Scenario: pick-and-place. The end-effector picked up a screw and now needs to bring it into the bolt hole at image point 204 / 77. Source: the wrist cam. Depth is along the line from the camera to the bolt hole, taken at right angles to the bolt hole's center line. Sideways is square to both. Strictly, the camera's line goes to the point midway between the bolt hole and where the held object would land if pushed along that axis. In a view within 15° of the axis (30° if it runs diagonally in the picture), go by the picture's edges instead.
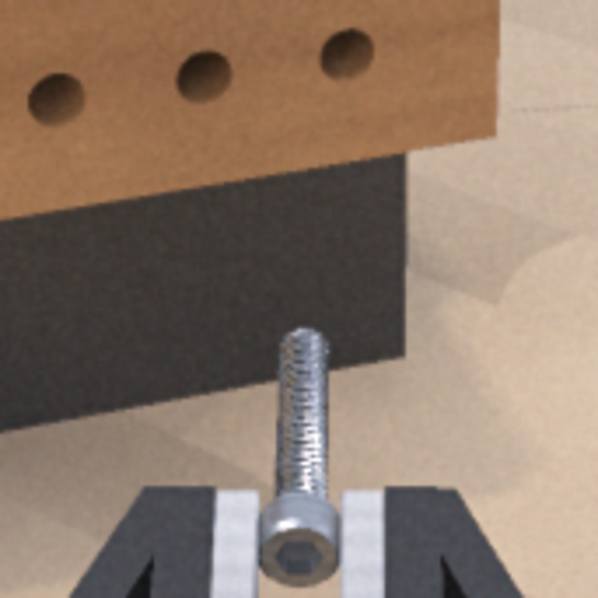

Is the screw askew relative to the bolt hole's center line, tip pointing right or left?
Right

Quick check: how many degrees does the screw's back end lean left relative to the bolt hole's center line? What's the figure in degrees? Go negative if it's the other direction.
17

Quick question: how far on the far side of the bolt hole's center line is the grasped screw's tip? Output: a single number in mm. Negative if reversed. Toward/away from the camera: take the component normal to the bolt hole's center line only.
1.2

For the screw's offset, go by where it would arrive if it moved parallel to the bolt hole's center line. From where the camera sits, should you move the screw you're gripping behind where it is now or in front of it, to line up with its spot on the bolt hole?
In front

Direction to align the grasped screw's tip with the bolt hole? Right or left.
Right

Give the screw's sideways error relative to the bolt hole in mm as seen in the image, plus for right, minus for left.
-3.7 mm

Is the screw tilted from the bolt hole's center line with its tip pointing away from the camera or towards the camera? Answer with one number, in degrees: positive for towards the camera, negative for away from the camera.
-9

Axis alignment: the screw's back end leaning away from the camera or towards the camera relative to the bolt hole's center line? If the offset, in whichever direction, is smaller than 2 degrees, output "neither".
Towards

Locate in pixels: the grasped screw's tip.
(304, 349)

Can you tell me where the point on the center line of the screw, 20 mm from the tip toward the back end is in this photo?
(299, 548)

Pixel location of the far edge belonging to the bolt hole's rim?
(217, 99)

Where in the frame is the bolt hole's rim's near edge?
(190, 55)

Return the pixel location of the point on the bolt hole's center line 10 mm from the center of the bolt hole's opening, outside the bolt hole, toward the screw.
(247, 145)

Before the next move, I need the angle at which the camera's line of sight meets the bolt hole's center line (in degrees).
31 degrees

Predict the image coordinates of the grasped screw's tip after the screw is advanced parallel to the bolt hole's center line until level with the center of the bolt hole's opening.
(165, 120)
